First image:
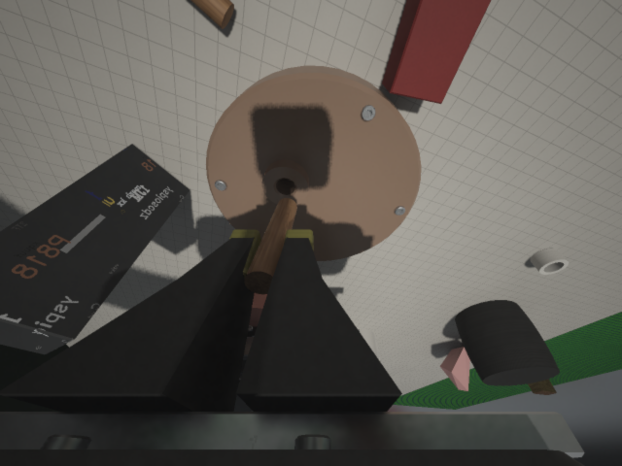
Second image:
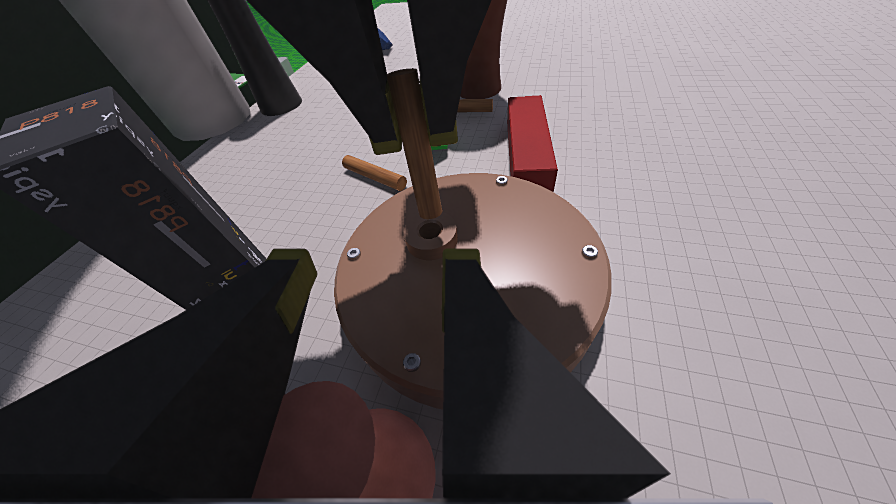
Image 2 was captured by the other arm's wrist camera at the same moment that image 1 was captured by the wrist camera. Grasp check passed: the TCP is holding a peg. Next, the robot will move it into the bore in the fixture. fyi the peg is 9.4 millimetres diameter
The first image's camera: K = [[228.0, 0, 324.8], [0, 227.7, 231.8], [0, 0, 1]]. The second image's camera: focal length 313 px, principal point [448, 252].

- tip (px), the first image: [287, 206]
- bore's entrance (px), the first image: [285, 188]
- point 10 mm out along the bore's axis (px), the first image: [282, 199]
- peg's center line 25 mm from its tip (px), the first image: [277, 235]
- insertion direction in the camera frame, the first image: [0.00, -0.69, 0.72]
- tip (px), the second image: [430, 212]
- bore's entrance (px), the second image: [429, 229]
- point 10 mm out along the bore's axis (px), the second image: [425, 212]
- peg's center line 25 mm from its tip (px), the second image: [418, 152]
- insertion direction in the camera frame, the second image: [0.11, 0.63, 0.77]
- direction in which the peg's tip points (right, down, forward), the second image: [0.14, 0.76, 0.63]
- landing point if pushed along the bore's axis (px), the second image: [434, 233]
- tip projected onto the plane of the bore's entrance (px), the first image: [290, 192]
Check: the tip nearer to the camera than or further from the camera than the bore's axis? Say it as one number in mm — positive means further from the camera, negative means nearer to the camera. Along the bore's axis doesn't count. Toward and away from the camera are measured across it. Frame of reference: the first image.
2.1
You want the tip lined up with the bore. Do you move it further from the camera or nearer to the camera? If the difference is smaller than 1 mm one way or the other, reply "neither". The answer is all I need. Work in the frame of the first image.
nearer
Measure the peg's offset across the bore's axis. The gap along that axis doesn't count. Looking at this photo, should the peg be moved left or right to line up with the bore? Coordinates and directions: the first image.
It should be moved left.
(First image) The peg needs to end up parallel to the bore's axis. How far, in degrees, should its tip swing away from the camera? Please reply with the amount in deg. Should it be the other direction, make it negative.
-10
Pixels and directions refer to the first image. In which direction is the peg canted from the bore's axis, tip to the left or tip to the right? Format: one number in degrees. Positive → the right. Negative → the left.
4
